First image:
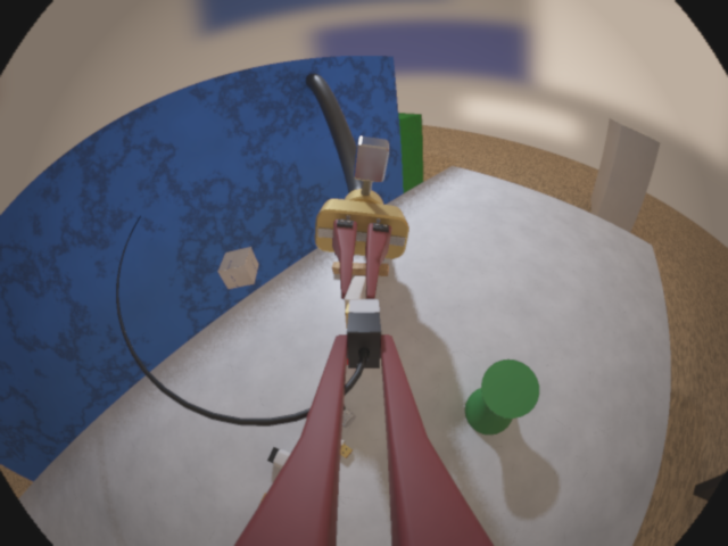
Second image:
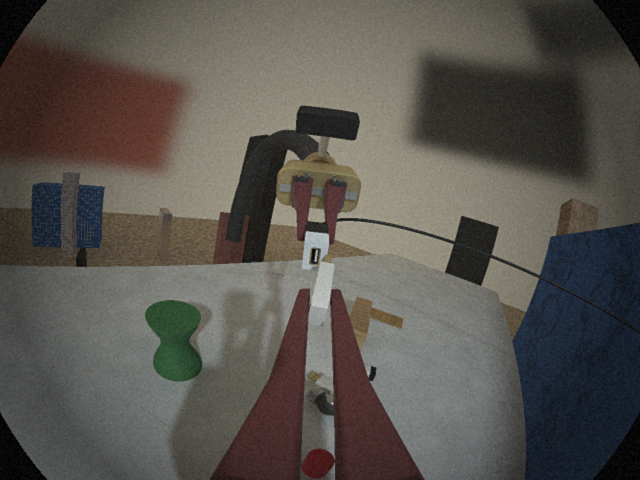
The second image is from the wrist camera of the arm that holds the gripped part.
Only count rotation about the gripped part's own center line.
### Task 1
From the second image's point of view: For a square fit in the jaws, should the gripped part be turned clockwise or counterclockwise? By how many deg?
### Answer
counterclockwise, 9 degrees
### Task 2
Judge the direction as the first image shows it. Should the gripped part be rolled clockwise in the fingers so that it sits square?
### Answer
yes
